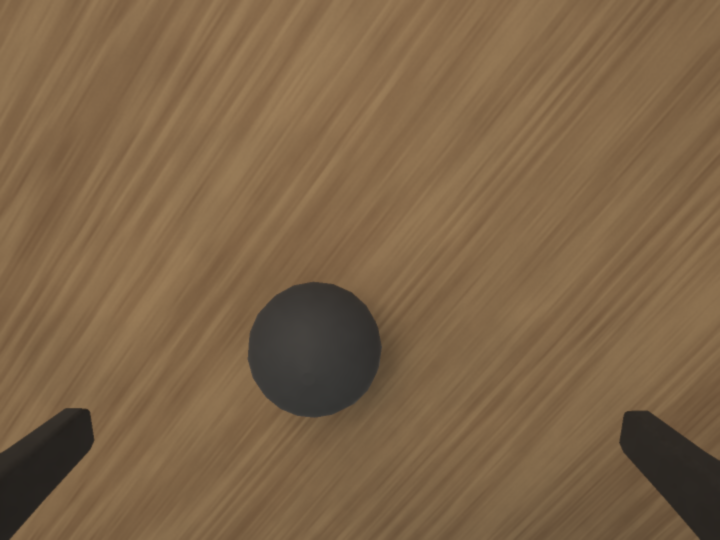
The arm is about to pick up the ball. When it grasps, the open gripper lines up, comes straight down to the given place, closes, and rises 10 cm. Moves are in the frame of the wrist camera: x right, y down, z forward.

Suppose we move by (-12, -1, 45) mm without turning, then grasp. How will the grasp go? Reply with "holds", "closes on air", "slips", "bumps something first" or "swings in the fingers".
holds

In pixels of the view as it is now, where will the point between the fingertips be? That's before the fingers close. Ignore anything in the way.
(317, 371)
